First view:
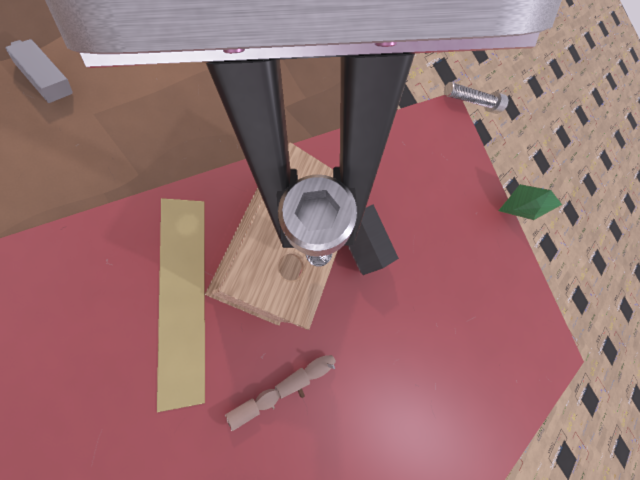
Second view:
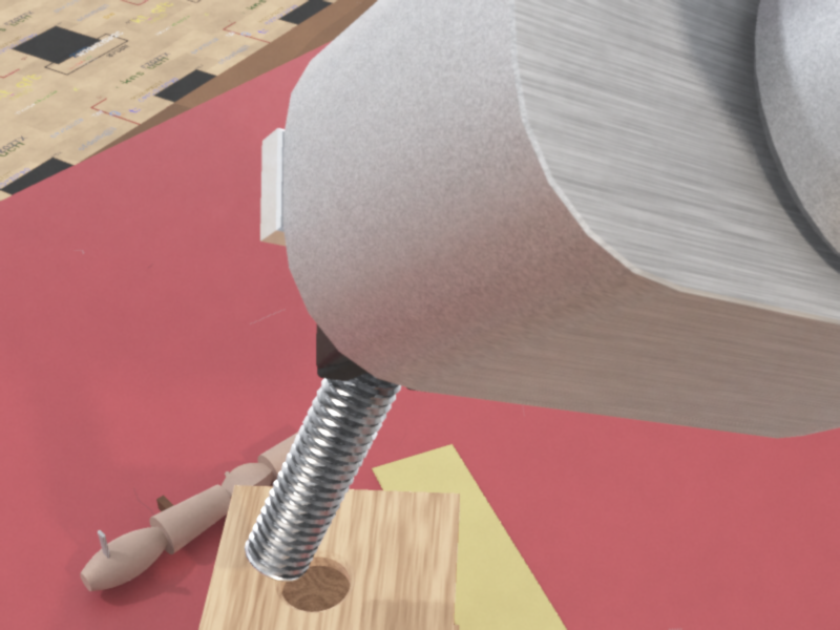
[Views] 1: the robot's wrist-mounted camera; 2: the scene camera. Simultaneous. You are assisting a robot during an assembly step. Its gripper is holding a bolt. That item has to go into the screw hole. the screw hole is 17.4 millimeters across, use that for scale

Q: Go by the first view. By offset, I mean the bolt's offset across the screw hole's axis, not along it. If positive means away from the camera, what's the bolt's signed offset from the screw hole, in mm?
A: +11.4 mm
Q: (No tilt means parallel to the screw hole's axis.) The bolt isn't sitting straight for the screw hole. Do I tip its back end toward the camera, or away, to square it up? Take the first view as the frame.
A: Away
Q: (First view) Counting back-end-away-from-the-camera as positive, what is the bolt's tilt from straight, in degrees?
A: -26 degrees
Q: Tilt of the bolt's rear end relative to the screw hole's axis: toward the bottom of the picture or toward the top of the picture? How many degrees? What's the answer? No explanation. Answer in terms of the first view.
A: up, 7°
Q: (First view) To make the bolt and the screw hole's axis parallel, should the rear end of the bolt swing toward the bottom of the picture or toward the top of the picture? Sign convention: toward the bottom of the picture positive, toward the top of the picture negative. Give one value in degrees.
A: 7
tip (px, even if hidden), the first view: (319,254)
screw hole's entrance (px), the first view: (292,266)
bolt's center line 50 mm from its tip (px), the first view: (318,238)
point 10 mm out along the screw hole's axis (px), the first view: (298,265)
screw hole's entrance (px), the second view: (315,580)
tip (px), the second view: (275,558)
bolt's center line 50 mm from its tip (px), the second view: (357,392)
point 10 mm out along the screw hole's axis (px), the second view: (312,553)
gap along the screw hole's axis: 18.7 mm
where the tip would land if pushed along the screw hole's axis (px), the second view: (282,609)
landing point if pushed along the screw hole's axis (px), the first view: (306,258)
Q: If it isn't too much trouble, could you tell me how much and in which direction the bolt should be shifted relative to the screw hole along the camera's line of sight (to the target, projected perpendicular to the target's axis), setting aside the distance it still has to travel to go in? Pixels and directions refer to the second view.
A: 7.6 mm away from the camera
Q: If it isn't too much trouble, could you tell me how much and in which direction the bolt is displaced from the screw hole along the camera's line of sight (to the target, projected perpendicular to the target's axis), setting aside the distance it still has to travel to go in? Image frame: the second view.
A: 7.6 mm toward the camera
